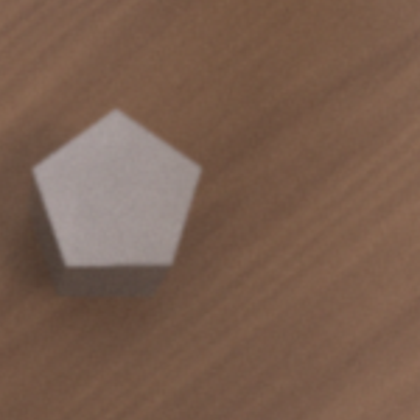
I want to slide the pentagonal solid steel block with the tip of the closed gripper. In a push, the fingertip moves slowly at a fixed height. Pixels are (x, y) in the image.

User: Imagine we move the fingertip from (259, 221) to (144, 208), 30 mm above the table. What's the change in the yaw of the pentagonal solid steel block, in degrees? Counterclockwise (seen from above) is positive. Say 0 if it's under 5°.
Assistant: 0

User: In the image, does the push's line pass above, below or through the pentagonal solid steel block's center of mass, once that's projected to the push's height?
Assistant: Through it

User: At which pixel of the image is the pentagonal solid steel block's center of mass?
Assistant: (110, 214)

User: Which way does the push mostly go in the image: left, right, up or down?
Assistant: left
